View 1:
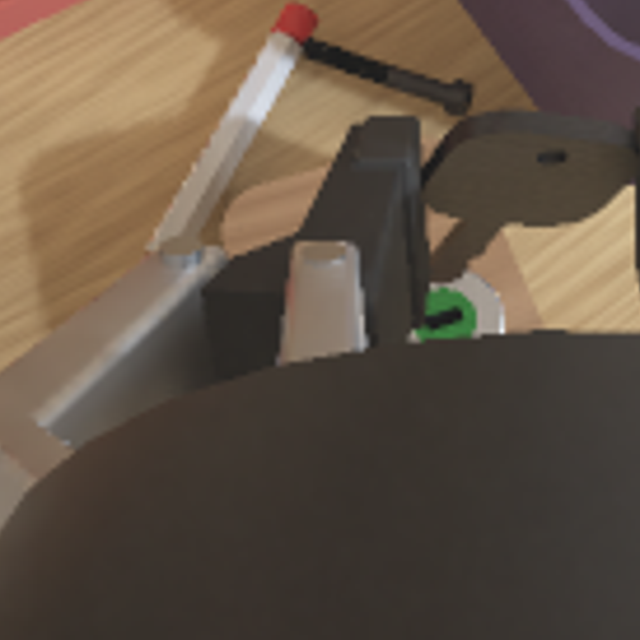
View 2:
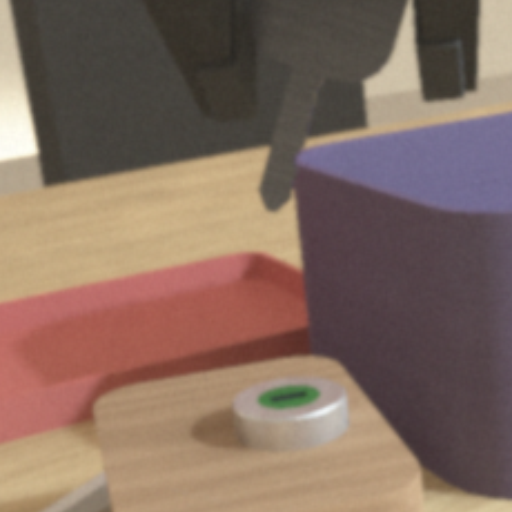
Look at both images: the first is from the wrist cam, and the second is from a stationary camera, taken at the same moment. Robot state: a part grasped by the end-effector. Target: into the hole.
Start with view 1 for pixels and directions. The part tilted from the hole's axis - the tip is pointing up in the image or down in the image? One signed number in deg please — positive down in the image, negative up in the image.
+8.8
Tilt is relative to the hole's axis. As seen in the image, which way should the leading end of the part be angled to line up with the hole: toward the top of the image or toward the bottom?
top
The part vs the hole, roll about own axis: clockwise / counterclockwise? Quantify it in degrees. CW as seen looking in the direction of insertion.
Unclear from this view: somewhere between 43.0° clockwise and 8.0° clockwise. I'd look again from closer, or from another side.
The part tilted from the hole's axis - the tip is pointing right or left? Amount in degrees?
left, 21.0°
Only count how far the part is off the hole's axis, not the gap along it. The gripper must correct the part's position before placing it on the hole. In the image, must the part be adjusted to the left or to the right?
To the left
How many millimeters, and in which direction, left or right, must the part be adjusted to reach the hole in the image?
1.1 mm, left
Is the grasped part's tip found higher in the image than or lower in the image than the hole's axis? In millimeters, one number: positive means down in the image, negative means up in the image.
+1.1
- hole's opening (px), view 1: (443, 318)
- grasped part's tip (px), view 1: (437, 277)
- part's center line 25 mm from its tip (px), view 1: (493, 214)
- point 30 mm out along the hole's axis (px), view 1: (433, 281)
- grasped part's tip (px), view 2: (271, 210)
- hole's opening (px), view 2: (288, 396)
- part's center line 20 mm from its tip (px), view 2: (302, 102)
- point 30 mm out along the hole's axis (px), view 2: (270, 245)
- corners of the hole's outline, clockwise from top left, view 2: (269, 397), (304, 390), (308, 396), (272, 402)
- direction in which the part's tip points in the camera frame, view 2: [-0.30, 0.93, 0.23]
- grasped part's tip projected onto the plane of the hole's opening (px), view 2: (293, 398)
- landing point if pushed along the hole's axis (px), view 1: (449, 324)
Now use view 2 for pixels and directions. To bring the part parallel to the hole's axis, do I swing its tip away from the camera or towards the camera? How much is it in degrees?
away, 4.7°
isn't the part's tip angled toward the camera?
yes
